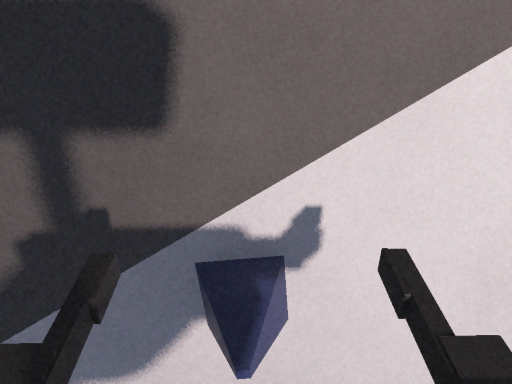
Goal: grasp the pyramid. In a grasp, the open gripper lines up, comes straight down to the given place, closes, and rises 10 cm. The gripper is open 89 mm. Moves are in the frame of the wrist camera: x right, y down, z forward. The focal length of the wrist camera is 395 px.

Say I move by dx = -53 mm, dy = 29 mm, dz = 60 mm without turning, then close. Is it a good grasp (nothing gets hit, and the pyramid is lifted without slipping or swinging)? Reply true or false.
false
